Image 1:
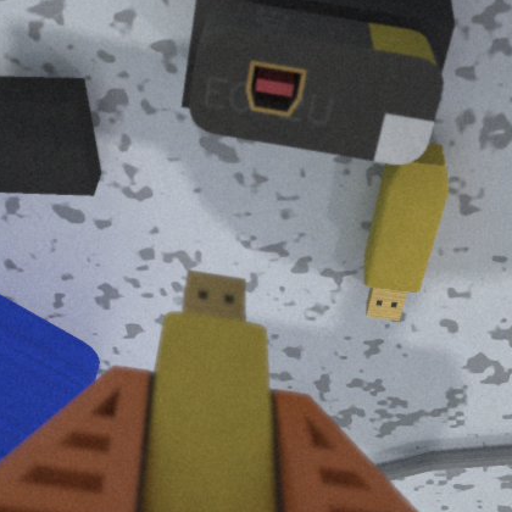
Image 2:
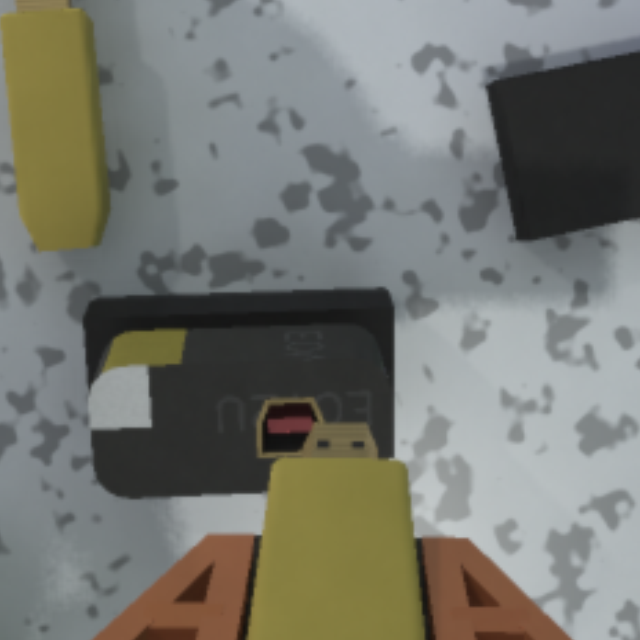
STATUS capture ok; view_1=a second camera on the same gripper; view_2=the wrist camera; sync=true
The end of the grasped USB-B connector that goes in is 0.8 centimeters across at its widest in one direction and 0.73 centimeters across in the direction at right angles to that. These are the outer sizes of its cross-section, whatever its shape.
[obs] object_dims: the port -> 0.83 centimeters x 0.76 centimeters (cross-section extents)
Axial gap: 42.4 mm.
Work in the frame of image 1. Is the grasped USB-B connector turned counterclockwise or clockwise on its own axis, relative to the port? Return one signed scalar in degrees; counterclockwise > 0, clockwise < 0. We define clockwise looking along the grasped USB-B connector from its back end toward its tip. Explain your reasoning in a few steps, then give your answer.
Across its tip, its midline runs from x=184, y=290 to x=240, y=299
Matched to the port, that would run from x=184, y=291 to x=240, y=298
So it's rolled about 2° clockwise
Final answer: -2

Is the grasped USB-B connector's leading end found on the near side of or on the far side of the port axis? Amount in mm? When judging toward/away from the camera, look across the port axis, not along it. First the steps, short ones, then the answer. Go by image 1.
Image 1: tip at x=212, y=294, port at x=274, y=89
Image 2: tip at x=340, y=453, port at x=290, y=427
Let g be the gap along the axis, d the offset away from image 1's camera, and s the offset to the right in image 1
s ≈ -5.3 mm
In image 1 it looks 29.3 mm out along the axis: 0.36 g + 0.93 d + 0.04 s = 29.3
In image 2 it looks 3.1 mm out along the axis: 0.4 g - 0.92 d + 0.01 s = 3.1
Solving: g = 42.8 mm, d = 15.2 mm
Final answer: Far side, 15.2 mm

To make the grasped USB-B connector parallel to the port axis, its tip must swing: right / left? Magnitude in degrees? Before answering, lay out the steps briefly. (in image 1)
Tip at x=212, y=294
30 mm back along its center line: x=205, y=450
If it were straight, that would be at x=187, y=446
The difference has a component of 18.9 px right
At about 9.01 px/mm, that's 18.9 / 9.01 = 2.1 mm
Its back end leans asin(2.1 / 30) = 4° that way, so its tip points left
Final answer: Right, 4°
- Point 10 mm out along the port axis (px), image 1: x=272, y=111
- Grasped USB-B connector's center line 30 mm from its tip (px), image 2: x=337, y=606
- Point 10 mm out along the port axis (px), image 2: x=292, y=457
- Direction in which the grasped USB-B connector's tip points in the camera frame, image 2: [-0.01, -0.27, 0.96]
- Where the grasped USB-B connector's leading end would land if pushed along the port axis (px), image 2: x=321, y=325
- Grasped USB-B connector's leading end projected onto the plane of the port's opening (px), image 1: x=234, y=163
